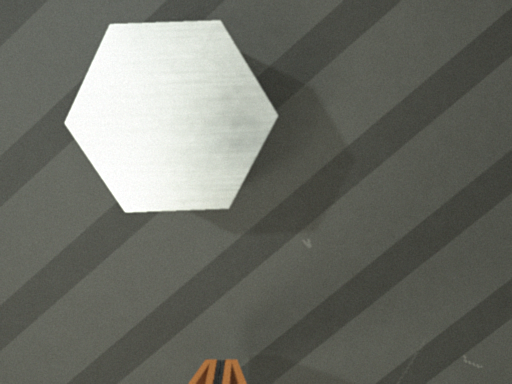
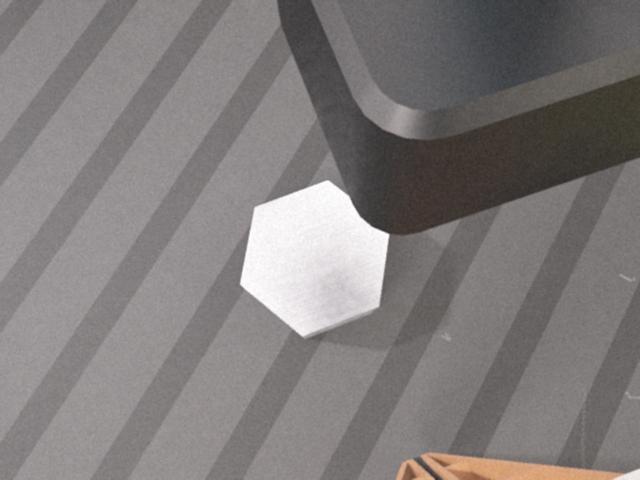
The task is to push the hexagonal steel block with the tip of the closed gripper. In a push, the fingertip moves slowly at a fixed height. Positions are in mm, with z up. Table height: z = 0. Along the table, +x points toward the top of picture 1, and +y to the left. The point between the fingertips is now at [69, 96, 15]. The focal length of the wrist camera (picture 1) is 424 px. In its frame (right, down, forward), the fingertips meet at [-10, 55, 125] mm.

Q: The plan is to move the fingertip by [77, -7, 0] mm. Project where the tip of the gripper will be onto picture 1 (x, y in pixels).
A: [243, 113]

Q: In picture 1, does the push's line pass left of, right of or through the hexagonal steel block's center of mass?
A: Right of it

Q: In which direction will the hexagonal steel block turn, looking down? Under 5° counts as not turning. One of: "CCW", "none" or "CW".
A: CCW
